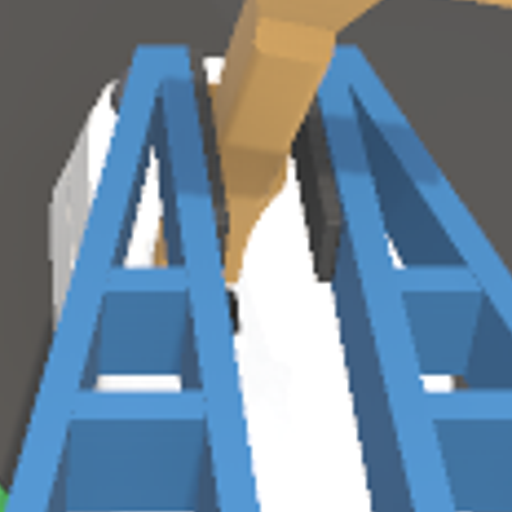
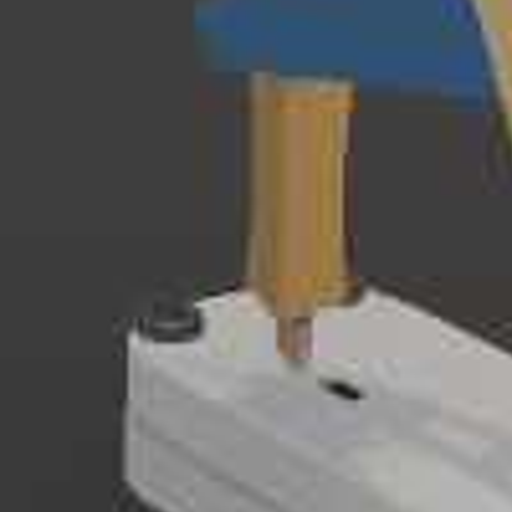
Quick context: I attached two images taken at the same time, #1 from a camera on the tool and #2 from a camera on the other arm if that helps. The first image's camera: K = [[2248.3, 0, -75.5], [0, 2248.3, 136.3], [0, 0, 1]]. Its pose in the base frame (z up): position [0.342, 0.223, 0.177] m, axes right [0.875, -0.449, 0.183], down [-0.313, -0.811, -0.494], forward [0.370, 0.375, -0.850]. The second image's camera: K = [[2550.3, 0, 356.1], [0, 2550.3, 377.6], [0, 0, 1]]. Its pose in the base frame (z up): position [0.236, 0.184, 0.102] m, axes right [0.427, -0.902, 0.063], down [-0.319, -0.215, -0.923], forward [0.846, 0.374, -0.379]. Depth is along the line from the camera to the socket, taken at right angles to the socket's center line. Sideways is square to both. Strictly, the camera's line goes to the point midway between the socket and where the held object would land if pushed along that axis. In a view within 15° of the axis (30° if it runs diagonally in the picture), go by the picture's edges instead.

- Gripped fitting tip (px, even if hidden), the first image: (190, 261)
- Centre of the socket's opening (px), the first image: (225, 311)
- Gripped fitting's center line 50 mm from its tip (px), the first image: (281, 38)
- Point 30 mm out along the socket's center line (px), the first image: (348, 133)
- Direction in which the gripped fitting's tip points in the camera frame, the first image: [0.00, 0.33, 0.94]
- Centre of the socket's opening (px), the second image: (343, 390)
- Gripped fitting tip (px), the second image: (293, 359)
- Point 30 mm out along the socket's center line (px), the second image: (365, 66)
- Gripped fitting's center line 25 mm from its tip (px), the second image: (299, 120)
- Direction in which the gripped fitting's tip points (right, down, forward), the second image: [-0.03, 0.79, 0.61]
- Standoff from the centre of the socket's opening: 3 mm
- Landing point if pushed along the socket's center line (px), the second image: (292, 386)
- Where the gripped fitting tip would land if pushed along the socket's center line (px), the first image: (181, 275)
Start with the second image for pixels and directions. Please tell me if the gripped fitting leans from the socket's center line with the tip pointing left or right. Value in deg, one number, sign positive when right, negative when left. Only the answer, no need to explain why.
1
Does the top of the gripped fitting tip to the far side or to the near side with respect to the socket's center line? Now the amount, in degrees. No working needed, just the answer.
Near side, 15 degrees
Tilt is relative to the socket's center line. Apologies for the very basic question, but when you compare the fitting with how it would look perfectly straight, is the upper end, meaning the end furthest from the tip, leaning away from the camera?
No
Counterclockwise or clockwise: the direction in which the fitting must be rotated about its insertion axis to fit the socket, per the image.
counterclockwise
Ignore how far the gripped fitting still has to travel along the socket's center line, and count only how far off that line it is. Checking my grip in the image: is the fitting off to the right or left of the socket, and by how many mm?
Left, 5 mm
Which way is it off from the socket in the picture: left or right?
Left
